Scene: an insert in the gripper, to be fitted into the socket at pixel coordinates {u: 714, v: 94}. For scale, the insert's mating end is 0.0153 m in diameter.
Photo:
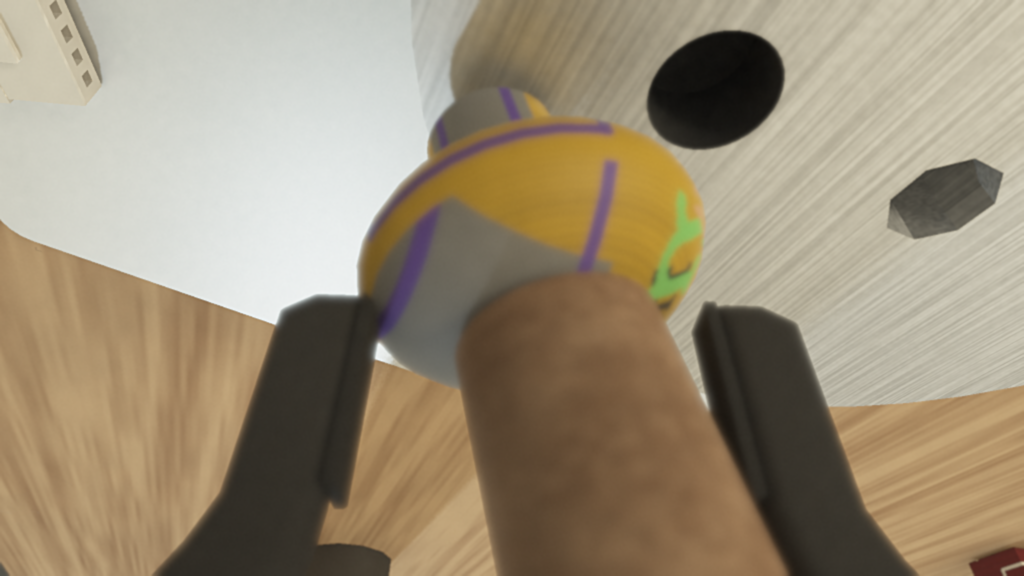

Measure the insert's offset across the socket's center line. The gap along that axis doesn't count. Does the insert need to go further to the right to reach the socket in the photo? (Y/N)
Y

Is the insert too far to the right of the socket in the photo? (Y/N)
N

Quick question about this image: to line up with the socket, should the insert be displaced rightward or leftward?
It should be displaced rightward.

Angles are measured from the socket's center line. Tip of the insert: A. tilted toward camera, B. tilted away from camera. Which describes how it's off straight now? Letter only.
A

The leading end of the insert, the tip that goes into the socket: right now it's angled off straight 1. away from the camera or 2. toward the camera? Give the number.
2

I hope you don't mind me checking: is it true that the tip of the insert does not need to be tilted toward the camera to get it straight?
Yes

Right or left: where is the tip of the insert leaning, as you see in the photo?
left

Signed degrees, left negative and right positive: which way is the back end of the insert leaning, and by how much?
+12.8°

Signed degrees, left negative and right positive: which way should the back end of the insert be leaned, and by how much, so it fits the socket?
-12.8°
